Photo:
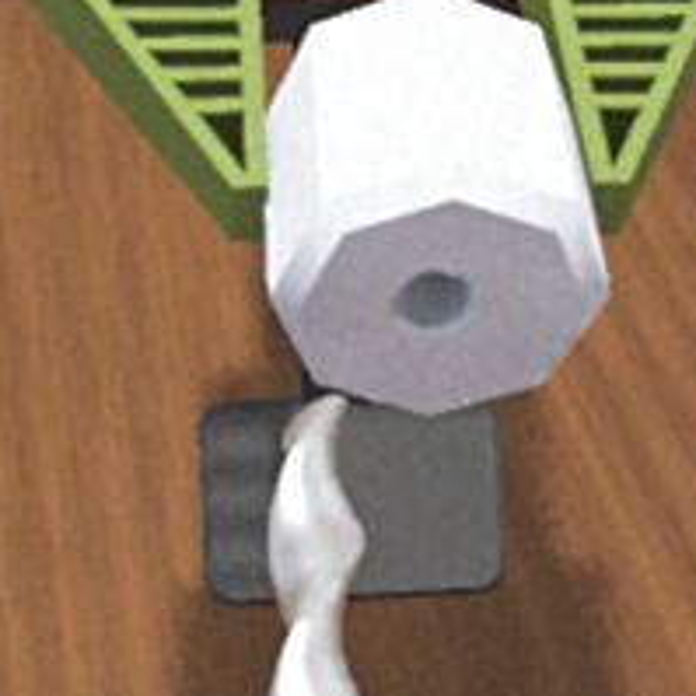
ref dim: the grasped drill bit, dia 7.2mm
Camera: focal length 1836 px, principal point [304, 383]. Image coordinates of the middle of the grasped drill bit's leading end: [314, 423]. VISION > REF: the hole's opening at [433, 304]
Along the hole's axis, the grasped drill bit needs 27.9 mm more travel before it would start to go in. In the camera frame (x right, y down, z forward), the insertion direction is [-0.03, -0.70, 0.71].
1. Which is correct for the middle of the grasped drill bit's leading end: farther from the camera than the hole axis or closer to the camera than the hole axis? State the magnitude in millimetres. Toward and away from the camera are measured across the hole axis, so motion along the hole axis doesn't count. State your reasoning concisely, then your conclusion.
Leading end at [314, 423], hole at [433, 304]
Gap along the axis ≈ 27.9 mm
Pushed straight in, it lands at [303, 202]
Its miss has a component of 113.7 px closer to the camera
Scale that way ≈ 8.22 px/mm
Offset = 113.7 / 8.22 = 13.8 mm
Final answer: Closer, 13.8 mm
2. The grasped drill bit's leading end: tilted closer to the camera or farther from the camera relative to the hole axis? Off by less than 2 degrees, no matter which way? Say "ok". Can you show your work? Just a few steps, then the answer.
Leading end at [314, 423]
20 mm back along its center line: [317, 614]
If it were straight, that would be at [324, 623]
The difference has a component of 9.2 px closer to the camera
At about 8.77 px/mm, that's 9.2 / 8.77 = 1.0 mm
Its tail end leans asin(1.0 / 20) = 3° that way, so its leading end points farther from the camera
Final answer: Farther
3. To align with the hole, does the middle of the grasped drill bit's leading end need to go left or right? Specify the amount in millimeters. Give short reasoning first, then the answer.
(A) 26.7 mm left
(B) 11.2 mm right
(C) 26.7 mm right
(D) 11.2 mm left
Leading end at [314, 423], hole at [433, 304]
Gap along the axis ≈ 27.9 mm
Pushed straight in, it lands at [303, 202]
Its miss has a component of 120.8 px left
Scale that way ≈ 10.81 px/mm
Offset = 120.8 / 10.81 = 11.2 mm
Final answer: B
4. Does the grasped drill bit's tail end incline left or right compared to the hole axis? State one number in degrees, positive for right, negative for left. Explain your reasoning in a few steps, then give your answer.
Leading end at [314, 423]
20 mm back along its center line: [317, 614]
If it were straight, that would be at [324, 623]
The difference has a component of 5.6 px left
At about 14.01 px/mm, that's 5.6 / 14.01 = 0.4 mm
Its tail end leans asin(0.4 / 20) = 1° that way, so its leading end points right
Final answer: -1
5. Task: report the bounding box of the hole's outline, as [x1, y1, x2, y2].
[395, 275, 472, 332]
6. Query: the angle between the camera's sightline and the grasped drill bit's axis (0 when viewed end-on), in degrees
43 degrees
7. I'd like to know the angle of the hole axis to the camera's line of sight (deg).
42 degrees
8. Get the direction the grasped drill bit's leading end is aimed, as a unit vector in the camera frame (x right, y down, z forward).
[-0.01, -0.66, 0.75]
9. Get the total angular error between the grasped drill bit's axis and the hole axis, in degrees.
3 degrees
